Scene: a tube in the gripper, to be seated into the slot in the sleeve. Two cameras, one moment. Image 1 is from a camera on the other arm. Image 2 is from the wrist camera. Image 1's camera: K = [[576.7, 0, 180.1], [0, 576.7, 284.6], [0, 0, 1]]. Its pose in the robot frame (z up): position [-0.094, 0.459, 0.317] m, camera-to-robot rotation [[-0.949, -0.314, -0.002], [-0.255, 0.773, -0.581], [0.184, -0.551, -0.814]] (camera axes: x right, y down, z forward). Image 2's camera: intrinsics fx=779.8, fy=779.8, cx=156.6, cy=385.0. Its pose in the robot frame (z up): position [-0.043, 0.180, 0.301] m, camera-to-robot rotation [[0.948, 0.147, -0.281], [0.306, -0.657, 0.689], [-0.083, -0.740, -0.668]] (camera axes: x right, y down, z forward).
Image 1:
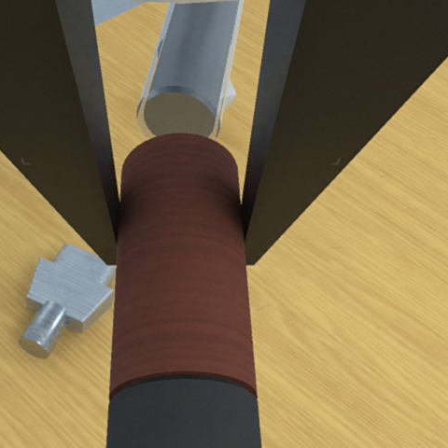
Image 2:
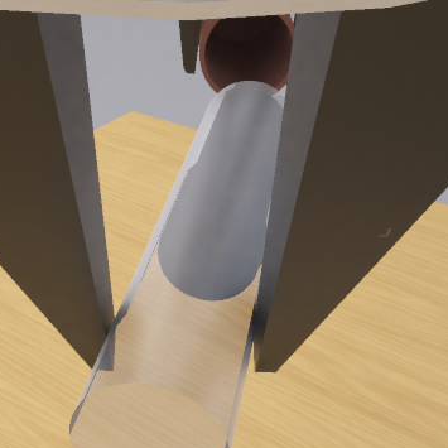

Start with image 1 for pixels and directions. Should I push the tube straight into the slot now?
Not yet. Tilt the tube's tail end 10° left, pivoting on its tip. Move the tube 8.3 mm to the near side. Then guide it straight in.
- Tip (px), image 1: [177, 124]
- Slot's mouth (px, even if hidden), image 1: [179, 176]
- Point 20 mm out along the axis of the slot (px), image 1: [178, 109]
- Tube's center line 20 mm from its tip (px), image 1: [190, 72]
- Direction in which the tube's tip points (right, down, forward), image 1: [-0.16, 0.83, -0.54]
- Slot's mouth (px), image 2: [248, 53]
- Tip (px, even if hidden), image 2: [249, 125]
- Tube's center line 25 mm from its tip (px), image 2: [234, 172]
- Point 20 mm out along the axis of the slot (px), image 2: [254, 81]
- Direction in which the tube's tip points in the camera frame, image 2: [0.21, -0.63, 0.75]
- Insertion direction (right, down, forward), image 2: [0.03, -0.64, 0.77]
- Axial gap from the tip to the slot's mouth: 24.4 mm
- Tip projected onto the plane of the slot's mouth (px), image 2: [244, 88]
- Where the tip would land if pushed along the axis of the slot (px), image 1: [178, 202]
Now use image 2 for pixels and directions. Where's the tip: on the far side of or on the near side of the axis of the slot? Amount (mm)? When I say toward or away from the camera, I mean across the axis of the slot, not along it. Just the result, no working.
Far side, 7.9 mm
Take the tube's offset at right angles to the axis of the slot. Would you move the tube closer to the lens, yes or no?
Yes
